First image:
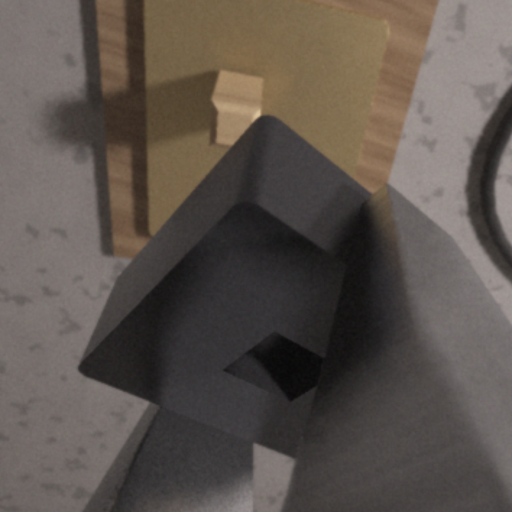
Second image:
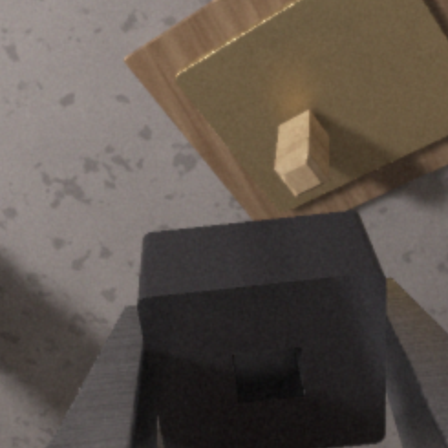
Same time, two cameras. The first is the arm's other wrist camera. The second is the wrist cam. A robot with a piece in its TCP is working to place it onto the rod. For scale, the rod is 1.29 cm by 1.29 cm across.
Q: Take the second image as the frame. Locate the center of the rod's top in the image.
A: [301, 179]

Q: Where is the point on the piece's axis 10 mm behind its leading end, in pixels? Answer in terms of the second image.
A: [263, 338]

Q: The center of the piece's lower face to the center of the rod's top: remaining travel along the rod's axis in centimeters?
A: 6.7 cm

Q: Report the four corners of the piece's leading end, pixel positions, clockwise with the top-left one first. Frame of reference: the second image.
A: [140, 232], [360, 208], [362, 368], [168, 389]

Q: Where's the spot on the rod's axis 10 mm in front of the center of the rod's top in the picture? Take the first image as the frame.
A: [231, 144]

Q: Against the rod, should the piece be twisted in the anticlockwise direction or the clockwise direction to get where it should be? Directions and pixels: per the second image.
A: anticlockwise

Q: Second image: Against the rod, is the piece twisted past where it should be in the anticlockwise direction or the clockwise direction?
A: clockwise

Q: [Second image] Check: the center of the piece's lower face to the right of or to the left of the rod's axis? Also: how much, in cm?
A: 0.9 cm left

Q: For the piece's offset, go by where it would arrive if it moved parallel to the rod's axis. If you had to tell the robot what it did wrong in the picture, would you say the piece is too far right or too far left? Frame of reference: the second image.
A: I'd say it's too far left.

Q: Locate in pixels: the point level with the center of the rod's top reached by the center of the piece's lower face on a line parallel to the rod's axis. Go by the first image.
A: [288, 139]

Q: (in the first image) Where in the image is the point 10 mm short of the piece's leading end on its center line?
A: [288, 323]

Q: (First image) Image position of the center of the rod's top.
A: [234, 130]

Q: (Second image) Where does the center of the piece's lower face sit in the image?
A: [258, 304]

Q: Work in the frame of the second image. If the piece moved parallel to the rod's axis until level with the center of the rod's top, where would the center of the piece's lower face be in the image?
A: [276, 145]

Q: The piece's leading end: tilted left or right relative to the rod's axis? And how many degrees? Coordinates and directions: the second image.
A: 11° left

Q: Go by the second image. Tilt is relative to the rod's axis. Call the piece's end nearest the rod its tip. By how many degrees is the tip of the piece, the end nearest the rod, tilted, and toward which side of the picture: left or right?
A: 11° to the left

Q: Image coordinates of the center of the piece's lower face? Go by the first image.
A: [293, 280]

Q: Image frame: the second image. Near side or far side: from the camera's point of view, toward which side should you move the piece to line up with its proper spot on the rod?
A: Far side

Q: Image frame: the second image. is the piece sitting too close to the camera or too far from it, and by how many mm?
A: too close to the camera, 12 mm

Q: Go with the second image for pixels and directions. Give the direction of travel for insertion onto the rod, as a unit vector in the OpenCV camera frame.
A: [0.16, -0.43, 0.89]
